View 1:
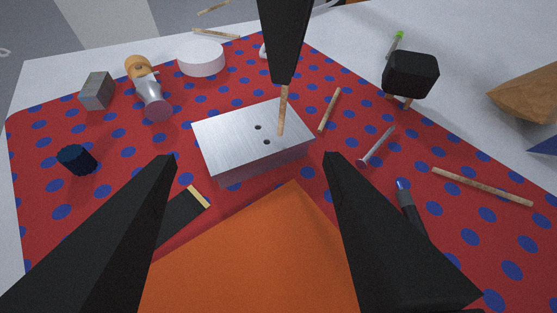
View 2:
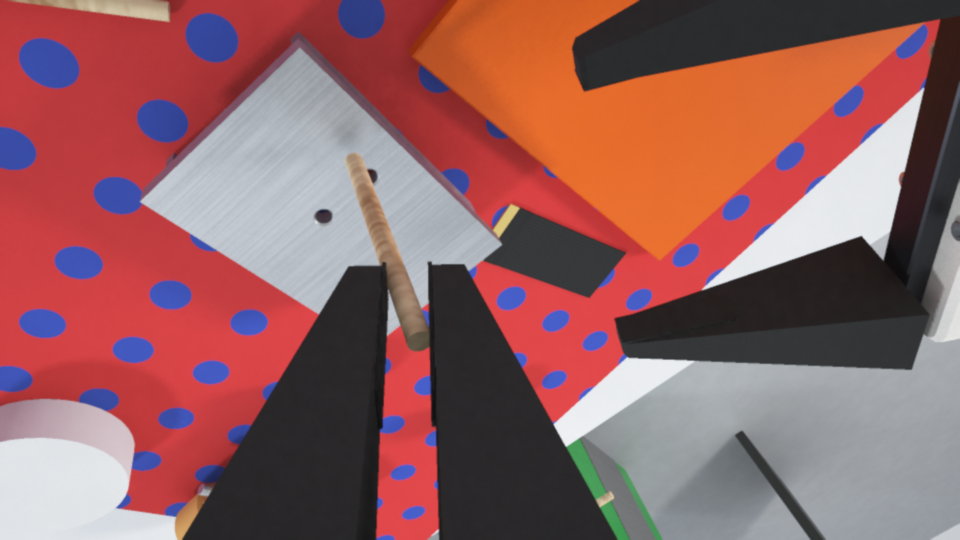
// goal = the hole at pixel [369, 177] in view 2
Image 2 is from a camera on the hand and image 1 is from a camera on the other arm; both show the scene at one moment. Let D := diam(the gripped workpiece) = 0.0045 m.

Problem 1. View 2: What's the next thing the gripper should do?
Tilt the gripped workpiece's rear end 2° left and 2° away from the camera, pivoting on its tip. Shift the gripped workpiece 2.6 mm right and 9.6 mm away from the camera. Then slide it straight in.
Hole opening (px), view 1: (266, 141)
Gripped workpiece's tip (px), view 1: (279, 134)
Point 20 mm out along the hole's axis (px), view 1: (266, 123)
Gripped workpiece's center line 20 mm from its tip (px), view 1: (281, 115)
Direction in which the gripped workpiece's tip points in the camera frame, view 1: [-0.07, 0.57, 0.82]
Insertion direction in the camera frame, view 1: [-0.03, 0.61, 0.80]
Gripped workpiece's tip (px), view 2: (353, 160)
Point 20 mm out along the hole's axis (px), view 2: (381, 218)
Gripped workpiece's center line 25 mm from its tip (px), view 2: (371, 209)
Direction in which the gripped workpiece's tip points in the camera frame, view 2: [-0.31, -0.57, 0.76]
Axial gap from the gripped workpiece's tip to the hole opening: 6.2 mm
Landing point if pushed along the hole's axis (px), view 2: (350, 149)
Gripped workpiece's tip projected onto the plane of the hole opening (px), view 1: (279, 139)
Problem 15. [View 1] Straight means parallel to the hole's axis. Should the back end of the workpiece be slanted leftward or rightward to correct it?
It should be slanted leftward.
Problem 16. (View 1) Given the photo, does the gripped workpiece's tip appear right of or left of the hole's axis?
Right
